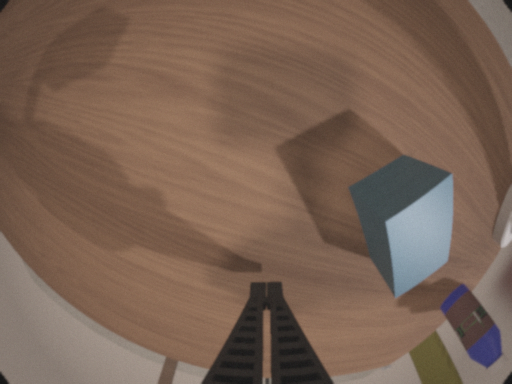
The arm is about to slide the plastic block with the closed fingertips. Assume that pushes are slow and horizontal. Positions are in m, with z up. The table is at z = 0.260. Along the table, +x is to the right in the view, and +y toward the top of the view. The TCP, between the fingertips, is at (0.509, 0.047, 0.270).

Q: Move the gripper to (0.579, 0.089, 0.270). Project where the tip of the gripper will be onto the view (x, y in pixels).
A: (396, 220)

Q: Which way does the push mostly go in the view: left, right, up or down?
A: right

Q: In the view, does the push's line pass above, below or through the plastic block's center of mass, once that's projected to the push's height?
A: Through it

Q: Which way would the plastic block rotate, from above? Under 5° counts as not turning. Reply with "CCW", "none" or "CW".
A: none

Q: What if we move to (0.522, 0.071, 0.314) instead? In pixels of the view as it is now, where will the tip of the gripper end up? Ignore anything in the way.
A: (308, 330)

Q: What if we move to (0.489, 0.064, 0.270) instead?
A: (229, 263)
